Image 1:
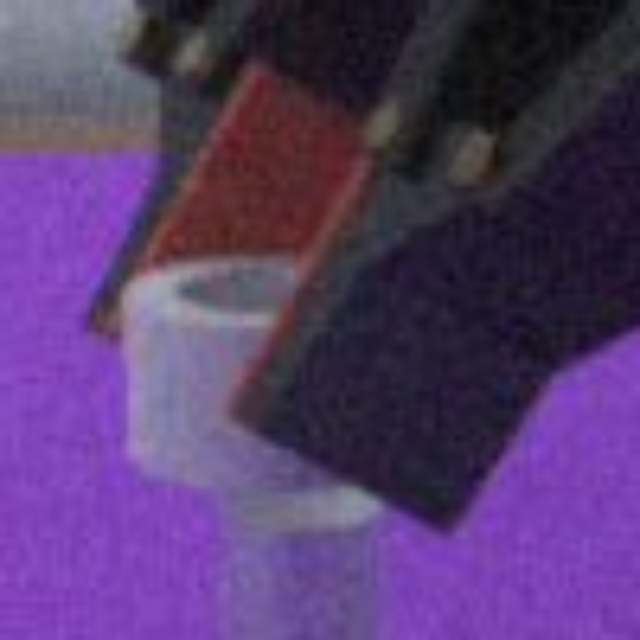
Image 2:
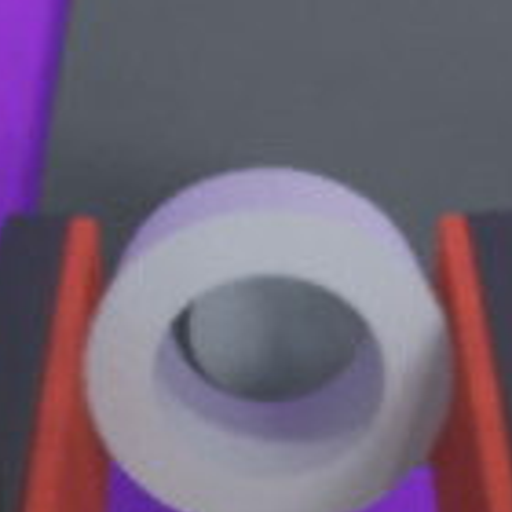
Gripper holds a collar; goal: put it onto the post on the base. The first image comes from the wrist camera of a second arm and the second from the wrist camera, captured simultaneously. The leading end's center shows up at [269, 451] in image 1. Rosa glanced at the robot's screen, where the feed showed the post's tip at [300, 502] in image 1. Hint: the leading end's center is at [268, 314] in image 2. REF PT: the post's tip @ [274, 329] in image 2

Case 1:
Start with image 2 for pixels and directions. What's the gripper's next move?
Move the collar 3 mm further from the camera. Then guide it straight on.
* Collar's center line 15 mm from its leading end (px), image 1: [267, 292]
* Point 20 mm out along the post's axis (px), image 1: [298, 292]
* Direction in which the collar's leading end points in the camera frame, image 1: [0.04, 0.97, 0.24]
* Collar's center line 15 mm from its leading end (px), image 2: [269, 379]
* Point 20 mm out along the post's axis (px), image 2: [276, 417]
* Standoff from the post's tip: 6 mm
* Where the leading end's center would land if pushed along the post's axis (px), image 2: [268, 295]
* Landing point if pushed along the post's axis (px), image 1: [270, 508]
